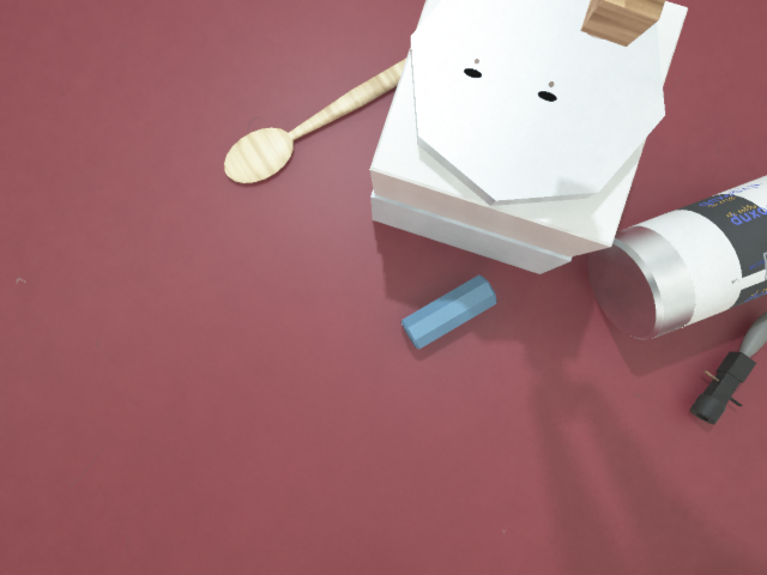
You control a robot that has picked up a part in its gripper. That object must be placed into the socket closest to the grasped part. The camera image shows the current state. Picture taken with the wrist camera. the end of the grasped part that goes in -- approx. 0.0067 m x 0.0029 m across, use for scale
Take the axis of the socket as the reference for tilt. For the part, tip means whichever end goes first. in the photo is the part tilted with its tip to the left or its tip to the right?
left
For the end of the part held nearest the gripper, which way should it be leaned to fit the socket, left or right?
left
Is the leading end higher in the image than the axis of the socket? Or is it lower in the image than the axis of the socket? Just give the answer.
lower
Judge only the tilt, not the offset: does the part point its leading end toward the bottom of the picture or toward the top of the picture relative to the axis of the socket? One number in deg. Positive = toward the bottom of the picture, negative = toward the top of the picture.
-1
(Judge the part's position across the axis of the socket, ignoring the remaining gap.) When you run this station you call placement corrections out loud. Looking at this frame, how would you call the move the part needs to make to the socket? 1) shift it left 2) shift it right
2
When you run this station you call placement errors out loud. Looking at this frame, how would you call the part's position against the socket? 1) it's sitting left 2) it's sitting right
1
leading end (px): [596, 33]
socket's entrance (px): [547, 96]
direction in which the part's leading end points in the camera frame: [-0.03, 0.02, 1.00]
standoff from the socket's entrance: 43 mm
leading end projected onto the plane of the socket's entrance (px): [541, 105]
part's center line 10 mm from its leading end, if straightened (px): [615, 7]
